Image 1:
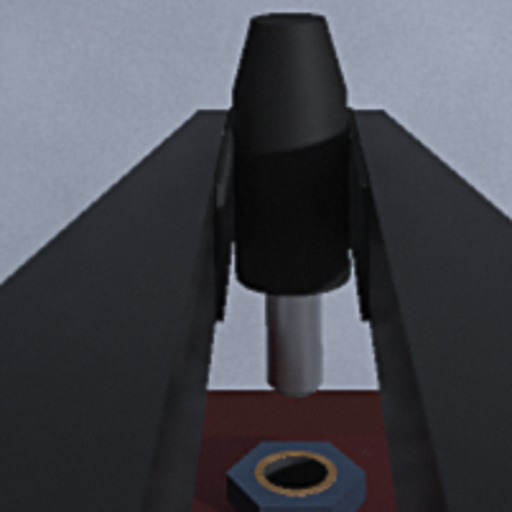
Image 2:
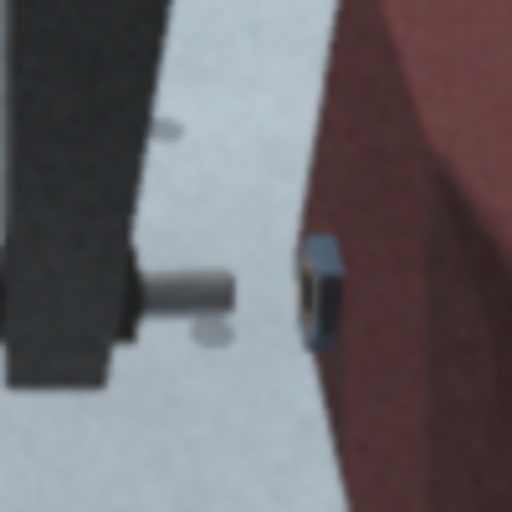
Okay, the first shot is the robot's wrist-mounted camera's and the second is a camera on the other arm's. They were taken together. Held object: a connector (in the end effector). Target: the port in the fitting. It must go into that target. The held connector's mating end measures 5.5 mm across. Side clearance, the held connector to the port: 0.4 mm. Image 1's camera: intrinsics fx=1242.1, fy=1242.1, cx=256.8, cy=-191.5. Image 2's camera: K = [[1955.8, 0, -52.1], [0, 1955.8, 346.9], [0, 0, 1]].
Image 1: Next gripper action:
It's lined up and straight, so push it straight in.
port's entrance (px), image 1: (295, 472)
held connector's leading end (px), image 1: (295, 388)
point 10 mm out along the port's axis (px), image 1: (294, 369)
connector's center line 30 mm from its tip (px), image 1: (289, 77)
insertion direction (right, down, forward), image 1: [0.01, 1.00, 0.00]
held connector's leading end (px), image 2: (233, 294)
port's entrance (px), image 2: (307, 294)
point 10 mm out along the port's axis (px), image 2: (217, 294)
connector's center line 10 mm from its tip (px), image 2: (143, 295)
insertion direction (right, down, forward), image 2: [1.00, 0.00, 0.02]
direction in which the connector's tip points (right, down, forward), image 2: [1.00, -0.01, 0.02]
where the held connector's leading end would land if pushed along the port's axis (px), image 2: (307, 294)
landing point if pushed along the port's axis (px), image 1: (296, 472)
